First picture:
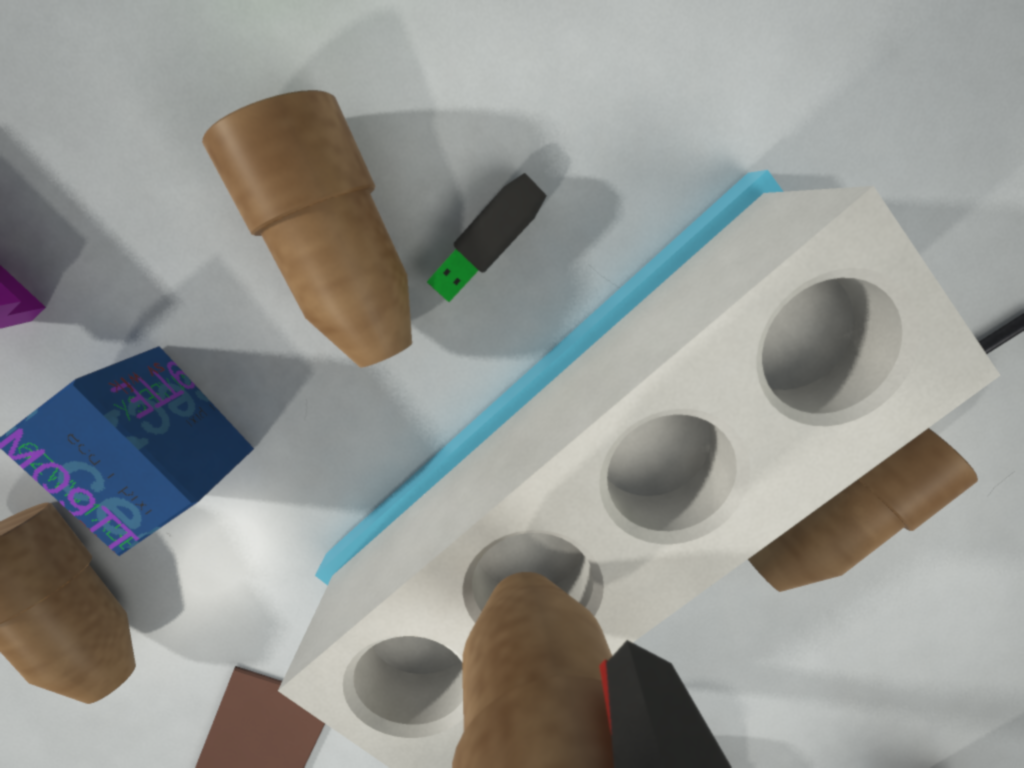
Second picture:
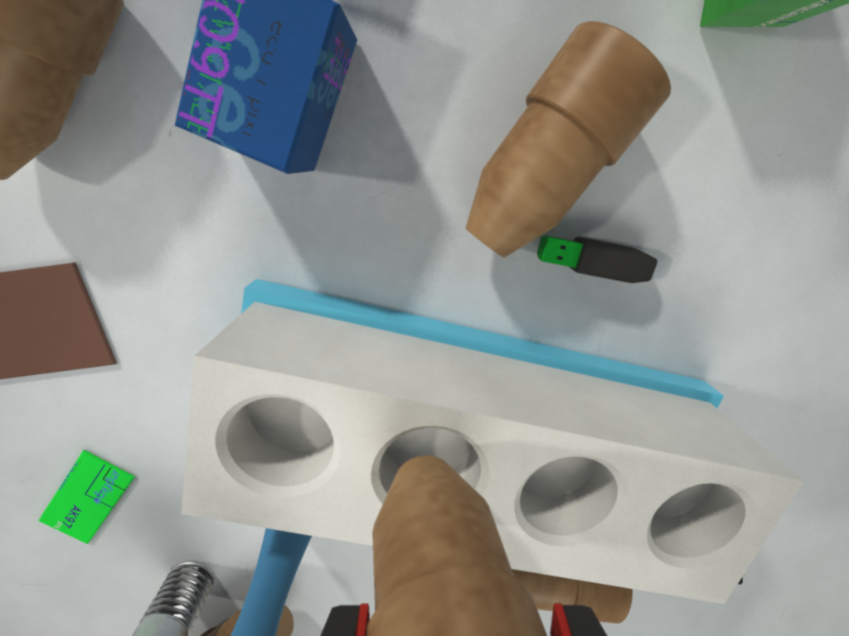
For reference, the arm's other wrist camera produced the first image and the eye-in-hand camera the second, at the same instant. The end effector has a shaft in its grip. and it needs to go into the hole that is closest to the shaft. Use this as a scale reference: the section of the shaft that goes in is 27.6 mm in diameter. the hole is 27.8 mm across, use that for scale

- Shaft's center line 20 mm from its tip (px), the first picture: (537,670)
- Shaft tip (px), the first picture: (523,602)
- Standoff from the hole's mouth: 0.26 cm
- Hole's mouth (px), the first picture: (533,591)
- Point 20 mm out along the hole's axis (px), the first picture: (538,662)
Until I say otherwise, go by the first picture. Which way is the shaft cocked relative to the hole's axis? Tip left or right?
Left
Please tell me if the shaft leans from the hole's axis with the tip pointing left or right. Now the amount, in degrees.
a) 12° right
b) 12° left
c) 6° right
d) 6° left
d
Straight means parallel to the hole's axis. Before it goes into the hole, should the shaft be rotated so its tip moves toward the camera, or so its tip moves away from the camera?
It should be rotated so its tip moves toward the camera.
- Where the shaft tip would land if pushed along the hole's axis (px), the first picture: (523,594)
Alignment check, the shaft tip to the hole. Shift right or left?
Right
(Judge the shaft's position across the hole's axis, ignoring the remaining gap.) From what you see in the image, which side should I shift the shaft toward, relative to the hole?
The right
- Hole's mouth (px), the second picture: (430,476)
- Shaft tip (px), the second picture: (423,478)
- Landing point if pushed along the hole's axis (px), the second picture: (423,472)
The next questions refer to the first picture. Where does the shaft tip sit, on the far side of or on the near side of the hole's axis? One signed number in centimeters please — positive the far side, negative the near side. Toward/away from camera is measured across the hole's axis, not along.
0.06
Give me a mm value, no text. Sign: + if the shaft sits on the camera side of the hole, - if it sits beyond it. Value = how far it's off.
-0.6
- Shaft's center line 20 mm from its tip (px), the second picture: (435,542)
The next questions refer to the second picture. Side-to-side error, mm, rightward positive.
-1.8 mm
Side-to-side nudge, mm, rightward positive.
1.8 mm
